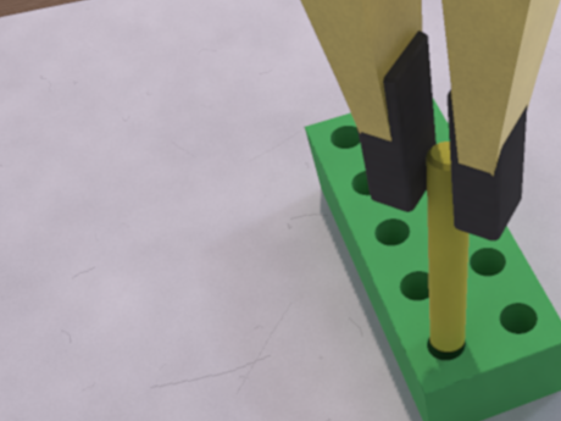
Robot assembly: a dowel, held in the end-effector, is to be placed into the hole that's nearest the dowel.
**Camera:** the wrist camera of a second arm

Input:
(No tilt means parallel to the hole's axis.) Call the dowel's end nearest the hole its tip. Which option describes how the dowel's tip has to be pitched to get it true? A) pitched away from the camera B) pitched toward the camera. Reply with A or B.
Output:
A

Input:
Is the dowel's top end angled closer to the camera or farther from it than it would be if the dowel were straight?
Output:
It's angled farther from the camera.

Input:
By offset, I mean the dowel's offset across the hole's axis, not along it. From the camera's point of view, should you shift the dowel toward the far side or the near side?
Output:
The near side

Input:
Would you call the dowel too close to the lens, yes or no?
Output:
No

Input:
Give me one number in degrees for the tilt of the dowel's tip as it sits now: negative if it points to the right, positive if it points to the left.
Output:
+4°

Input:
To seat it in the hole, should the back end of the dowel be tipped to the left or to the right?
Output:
left
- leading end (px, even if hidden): (447, 340)
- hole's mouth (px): (446, 344)
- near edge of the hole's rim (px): (447, 360)
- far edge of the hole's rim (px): (444, 328)
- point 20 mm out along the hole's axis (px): (442, 300)
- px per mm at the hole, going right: 3.6

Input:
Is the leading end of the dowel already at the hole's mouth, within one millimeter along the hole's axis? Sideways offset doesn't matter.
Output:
yes
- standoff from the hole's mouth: 0.7 mm
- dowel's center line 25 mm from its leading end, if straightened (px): (442, 283)
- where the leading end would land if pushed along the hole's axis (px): (447, 341)
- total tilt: 8°
